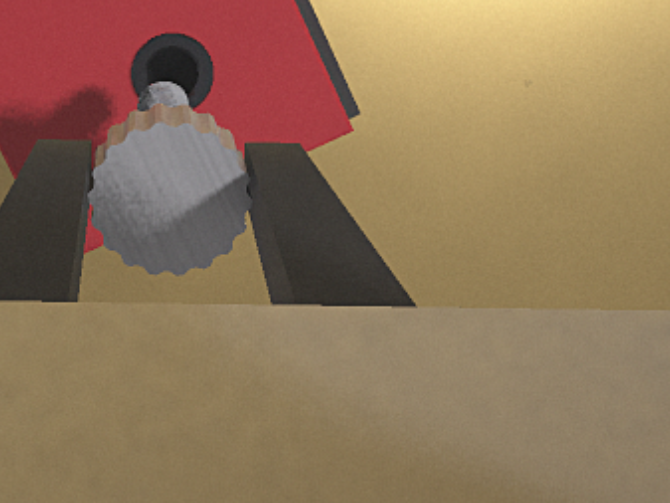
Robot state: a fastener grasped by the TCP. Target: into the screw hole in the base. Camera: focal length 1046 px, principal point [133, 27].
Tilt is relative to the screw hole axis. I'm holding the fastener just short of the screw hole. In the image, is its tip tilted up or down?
Up
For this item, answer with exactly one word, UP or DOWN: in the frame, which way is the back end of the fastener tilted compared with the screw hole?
DOWN
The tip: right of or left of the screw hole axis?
left
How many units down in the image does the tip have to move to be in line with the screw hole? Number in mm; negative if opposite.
+0.1
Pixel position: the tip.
[163, 105]
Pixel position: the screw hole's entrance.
[172, 74]
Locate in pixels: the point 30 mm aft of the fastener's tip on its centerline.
[168, 177]
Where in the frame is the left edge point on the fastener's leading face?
[137, 105]
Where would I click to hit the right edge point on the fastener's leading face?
[188, 105]
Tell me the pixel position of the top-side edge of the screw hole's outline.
[172, 49]
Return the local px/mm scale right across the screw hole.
5.7
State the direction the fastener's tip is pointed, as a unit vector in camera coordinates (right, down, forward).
[0.01, -0.22, 0.98]
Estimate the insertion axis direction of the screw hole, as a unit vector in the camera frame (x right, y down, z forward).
[0.00, -0.14, 0.99]
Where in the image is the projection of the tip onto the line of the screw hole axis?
[178, 106]
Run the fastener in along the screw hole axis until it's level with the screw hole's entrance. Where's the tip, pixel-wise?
[159, 74]
